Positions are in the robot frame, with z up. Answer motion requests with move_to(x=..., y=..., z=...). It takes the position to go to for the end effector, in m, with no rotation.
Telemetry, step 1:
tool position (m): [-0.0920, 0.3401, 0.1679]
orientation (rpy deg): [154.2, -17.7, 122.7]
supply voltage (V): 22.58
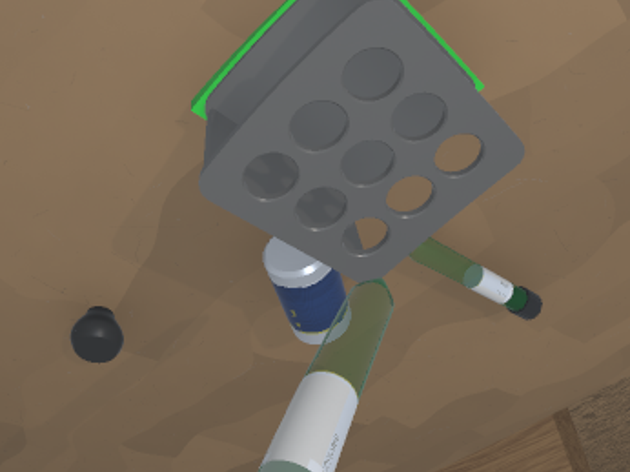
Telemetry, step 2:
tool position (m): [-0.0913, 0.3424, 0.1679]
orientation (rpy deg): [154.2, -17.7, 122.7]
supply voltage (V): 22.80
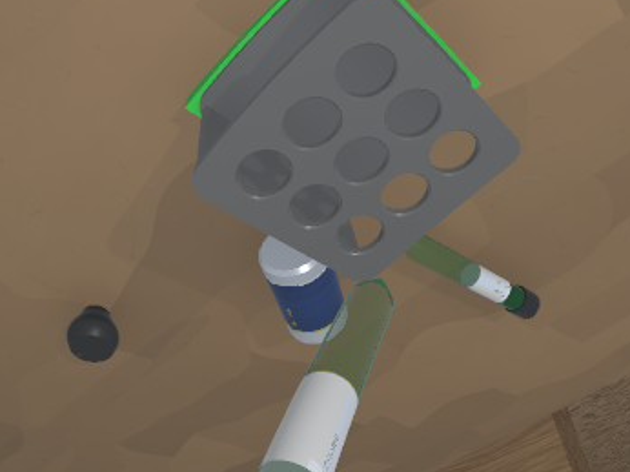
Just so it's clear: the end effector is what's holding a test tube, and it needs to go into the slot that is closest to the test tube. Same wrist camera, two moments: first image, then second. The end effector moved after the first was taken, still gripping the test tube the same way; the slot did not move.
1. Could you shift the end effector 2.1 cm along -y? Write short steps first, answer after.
Now at [-0.0913, 0.3424, 0.1679]
Move by [0.0000, -0.0210, 0.0000]
x: -0.0913 + 0.0000 = -0.0913
y: 0.3424 - 0.0210 = 0.3214
z: 0.1679 + 0.0000 = 0.1679
Answer: move_to(x=-0.0913, y=0.3214, z=0.1679)
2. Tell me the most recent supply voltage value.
22.80 V
